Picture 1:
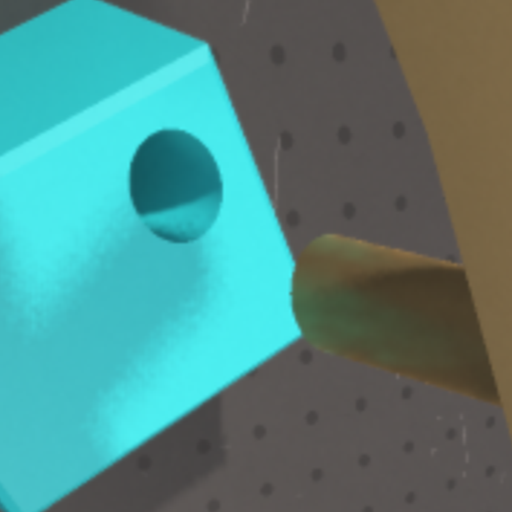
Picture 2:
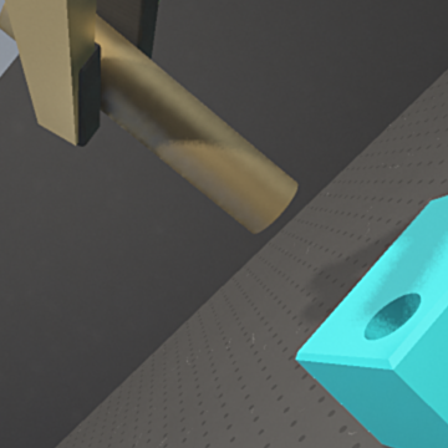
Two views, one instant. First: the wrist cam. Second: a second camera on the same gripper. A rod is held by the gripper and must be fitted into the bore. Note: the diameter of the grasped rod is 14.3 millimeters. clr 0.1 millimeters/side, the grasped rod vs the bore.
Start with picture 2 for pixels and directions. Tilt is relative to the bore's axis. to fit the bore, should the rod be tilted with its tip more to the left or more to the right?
left

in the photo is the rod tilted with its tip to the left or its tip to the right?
right

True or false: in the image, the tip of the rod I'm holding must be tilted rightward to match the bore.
False

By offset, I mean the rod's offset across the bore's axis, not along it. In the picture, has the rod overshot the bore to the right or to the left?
It has overshot to the left.

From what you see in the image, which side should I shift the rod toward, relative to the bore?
The right

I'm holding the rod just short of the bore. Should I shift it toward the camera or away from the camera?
I should shift it toward the camera.

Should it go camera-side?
Yes.

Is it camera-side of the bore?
No.

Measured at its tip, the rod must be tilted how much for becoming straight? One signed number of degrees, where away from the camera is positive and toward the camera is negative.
-7°

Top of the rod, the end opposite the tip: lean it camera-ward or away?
Away
